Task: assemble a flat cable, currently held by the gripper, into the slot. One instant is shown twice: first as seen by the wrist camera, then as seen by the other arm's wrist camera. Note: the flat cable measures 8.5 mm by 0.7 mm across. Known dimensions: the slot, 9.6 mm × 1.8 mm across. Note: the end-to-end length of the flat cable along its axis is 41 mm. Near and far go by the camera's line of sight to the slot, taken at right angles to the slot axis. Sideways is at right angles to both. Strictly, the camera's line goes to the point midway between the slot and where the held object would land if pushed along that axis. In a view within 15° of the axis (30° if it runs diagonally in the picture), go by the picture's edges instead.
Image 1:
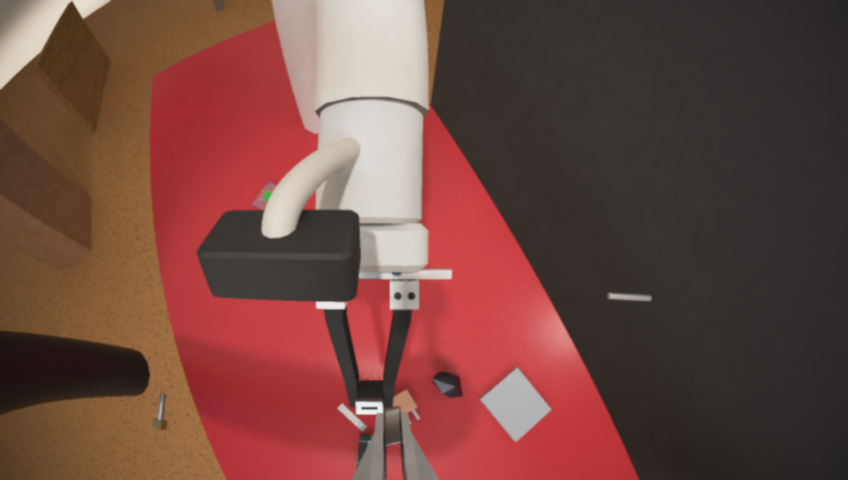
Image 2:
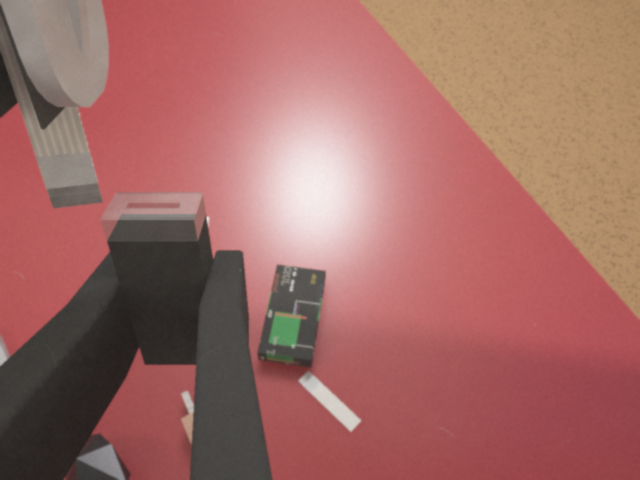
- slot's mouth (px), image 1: (369, 408)
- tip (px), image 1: (391, 407)
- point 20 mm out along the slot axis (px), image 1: (367, 422)
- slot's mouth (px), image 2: (153, 204)
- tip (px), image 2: (78, 204)
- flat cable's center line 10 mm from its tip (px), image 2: (63, 154)
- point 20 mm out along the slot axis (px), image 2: (129, 99)
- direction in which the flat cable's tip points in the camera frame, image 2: [0.00, 0.83, 0.56]
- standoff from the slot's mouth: 0.2 mm
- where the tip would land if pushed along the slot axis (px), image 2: (78, 205)
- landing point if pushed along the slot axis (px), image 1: (391, 407)

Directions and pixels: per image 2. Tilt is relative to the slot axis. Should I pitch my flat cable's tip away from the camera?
Yes.

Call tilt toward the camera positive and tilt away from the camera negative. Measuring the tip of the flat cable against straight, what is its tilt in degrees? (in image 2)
+3°

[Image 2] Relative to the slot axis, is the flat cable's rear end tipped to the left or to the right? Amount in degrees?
right, 1°

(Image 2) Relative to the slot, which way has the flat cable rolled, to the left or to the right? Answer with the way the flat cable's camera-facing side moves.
right

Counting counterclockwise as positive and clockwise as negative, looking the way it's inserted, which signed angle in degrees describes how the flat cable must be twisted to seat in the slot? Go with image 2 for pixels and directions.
-15°

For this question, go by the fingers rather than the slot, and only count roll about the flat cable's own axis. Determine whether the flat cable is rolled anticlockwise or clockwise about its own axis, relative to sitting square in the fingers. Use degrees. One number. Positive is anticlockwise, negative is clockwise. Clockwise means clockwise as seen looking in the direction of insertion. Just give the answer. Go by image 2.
+15

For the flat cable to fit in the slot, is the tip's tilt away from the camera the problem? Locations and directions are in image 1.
No

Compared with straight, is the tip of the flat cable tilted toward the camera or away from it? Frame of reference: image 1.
The tip is tilted 3° toward the camera.
